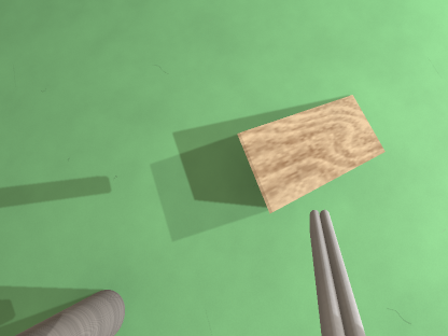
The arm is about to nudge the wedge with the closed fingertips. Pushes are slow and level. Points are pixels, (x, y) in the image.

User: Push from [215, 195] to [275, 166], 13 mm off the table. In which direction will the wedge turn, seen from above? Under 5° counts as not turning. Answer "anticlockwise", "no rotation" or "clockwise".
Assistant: no rotation
